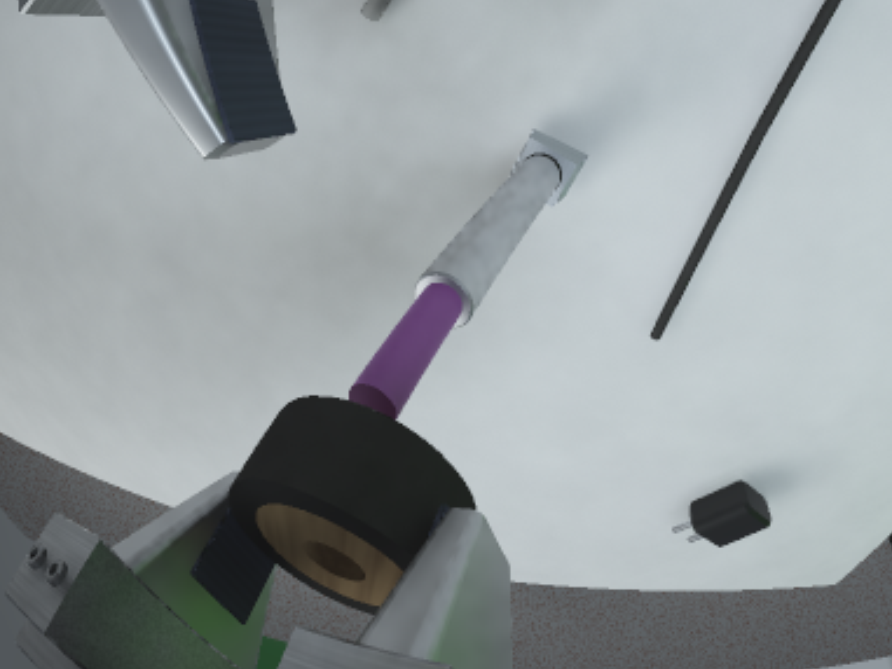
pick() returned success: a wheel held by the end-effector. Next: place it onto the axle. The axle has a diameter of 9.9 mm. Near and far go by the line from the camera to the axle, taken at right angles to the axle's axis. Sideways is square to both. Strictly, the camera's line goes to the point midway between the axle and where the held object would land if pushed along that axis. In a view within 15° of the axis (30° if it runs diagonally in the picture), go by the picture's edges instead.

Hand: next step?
Move the wheel 6.3 mm left and 4.8 mm to the near side. Then slide it straight on.
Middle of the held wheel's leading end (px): [373, 477]
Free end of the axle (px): [372, 405]
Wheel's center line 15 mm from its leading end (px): [339, 548]
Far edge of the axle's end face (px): [364, 419]
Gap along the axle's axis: 9.4 mm
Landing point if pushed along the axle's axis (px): [393, 438]
